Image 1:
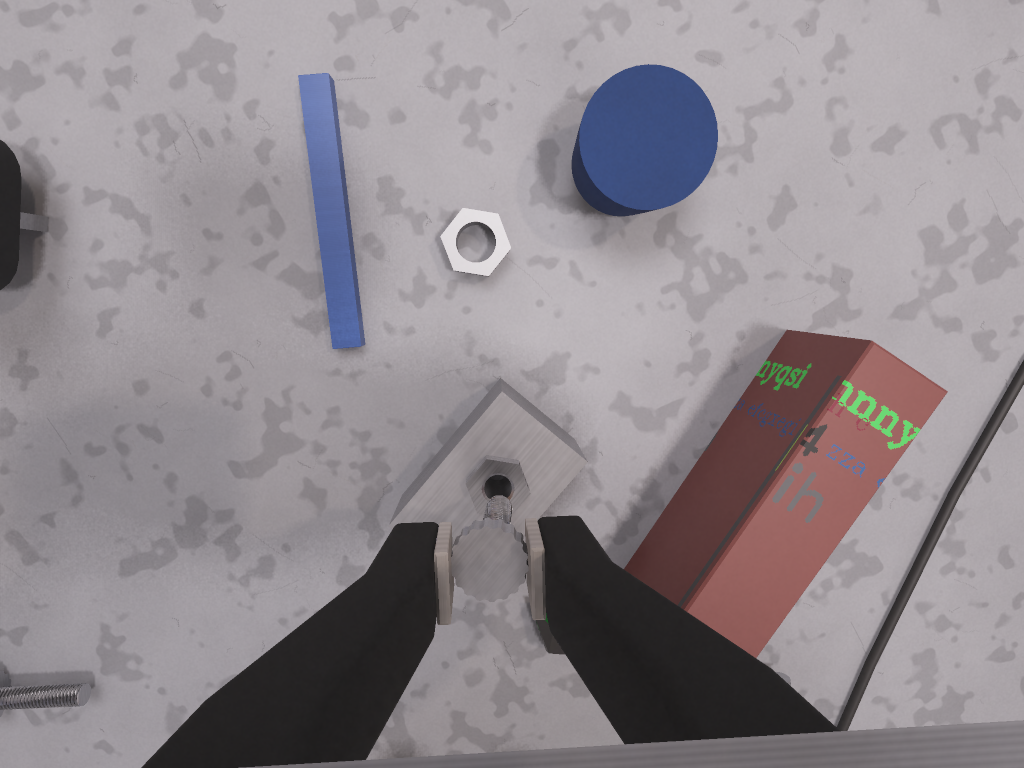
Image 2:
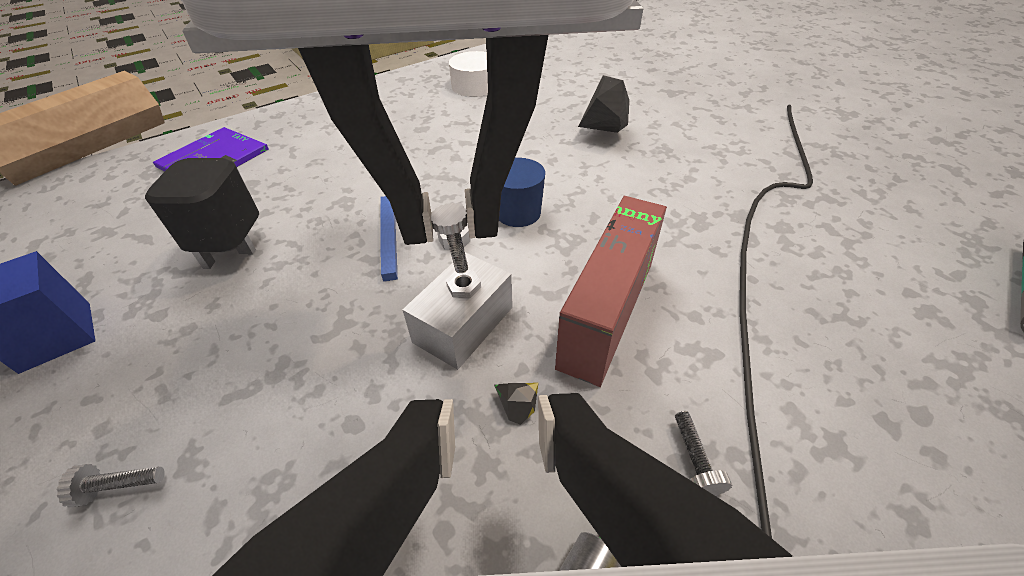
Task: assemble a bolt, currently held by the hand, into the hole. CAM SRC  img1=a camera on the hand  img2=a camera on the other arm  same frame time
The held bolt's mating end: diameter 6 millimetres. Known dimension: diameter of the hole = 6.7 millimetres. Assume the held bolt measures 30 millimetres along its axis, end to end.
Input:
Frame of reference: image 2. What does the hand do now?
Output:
Tilt the bolt's rear end 4 deg right, pivoting on its leading end. Shift the bolt 1.4 mm away from the camera. Then slide it straight in.
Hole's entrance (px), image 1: [498, 489]
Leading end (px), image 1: [499, 507]
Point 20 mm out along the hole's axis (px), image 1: [499, 519]
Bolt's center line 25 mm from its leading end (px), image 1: [490, 553]
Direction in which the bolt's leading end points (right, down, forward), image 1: [0.05, -0.14, 0.99]
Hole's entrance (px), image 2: [463, 280]
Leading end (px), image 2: [461, 269]
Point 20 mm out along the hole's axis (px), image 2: [458, 247]
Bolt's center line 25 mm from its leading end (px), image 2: [450, 224]
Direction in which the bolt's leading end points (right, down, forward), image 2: [0.10, 0.67, 0.73]
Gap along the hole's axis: 8.8 mm
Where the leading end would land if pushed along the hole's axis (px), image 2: [463, 283]
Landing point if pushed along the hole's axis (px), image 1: [498, 494]
